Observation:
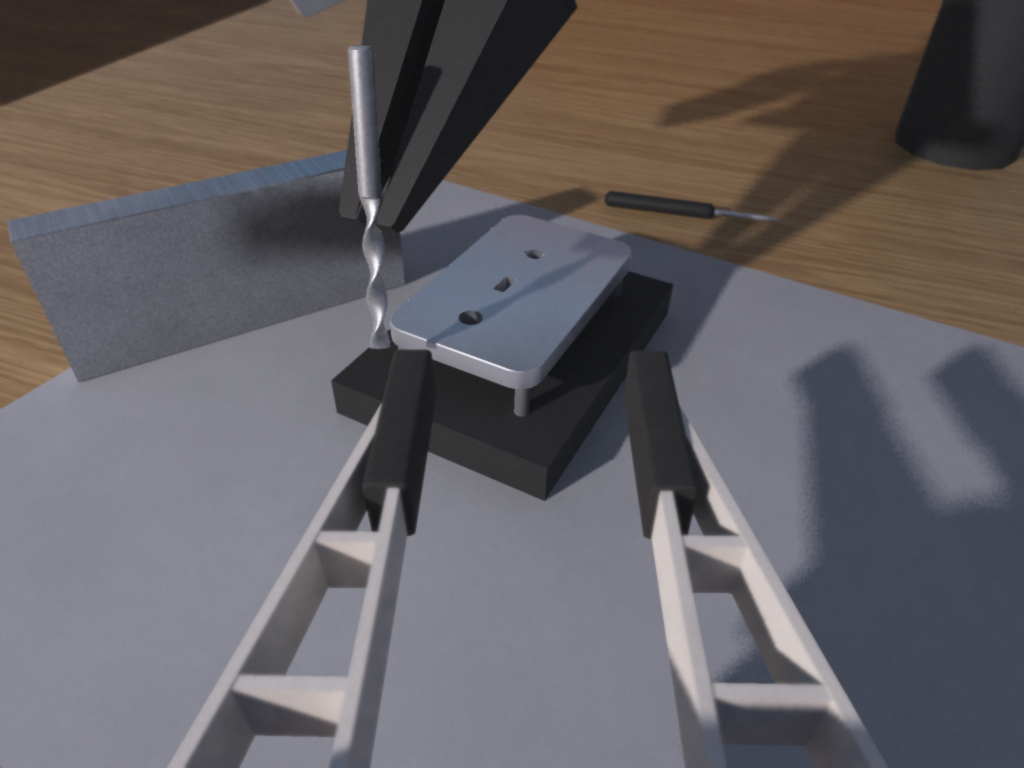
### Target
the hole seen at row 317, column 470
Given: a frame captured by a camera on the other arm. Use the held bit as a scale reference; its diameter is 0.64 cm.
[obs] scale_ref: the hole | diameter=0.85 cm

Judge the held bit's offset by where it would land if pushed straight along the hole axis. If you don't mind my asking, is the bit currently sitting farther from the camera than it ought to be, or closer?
closer
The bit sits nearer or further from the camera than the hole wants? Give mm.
Nearer, 23 mm.
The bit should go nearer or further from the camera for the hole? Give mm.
Further, 23 mm.
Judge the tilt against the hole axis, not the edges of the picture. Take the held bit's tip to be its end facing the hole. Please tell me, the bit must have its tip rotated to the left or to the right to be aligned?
To the right.
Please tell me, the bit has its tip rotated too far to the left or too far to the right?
Too far to the left.
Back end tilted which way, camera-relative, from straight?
Away from the camera.
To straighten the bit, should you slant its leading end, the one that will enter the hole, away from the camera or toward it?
away
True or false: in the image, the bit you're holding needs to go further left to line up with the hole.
False
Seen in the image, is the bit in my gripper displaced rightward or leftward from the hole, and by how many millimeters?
Leftward, 30 mm
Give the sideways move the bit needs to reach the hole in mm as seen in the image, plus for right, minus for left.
+30 mm
